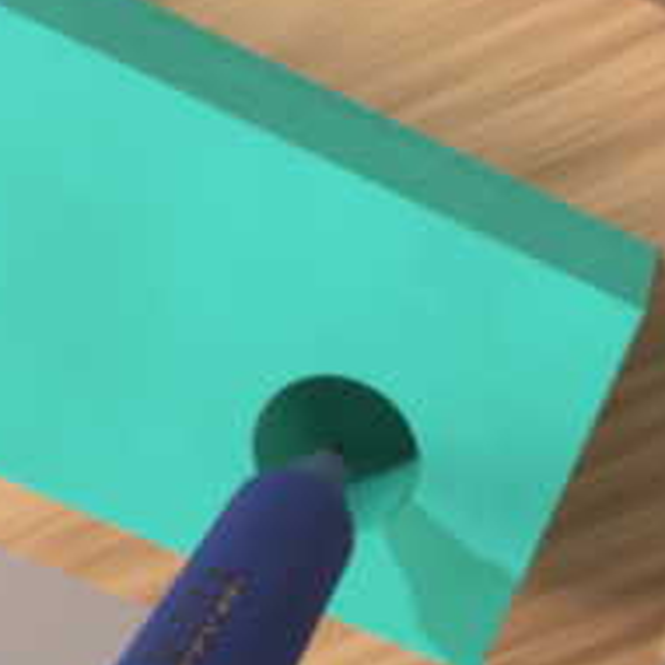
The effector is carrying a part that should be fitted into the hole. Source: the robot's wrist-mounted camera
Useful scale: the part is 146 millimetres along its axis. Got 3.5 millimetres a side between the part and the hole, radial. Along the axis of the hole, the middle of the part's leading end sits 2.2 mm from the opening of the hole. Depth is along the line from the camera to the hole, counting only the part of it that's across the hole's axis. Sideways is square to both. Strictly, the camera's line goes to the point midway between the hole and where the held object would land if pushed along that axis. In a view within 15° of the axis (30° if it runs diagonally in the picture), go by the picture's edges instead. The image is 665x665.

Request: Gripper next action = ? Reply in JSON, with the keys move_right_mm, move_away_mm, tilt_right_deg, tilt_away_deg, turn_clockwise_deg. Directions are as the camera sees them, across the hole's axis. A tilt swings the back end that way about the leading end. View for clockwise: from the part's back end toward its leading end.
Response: {"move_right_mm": 0.2, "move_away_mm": 2.2, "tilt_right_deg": 0, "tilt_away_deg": 0, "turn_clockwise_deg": 0}
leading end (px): [338, 447]
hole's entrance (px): [336, 456]
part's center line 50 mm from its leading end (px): [247, 604]
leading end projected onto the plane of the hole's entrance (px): [342, 442]
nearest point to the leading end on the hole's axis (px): [332, 462]
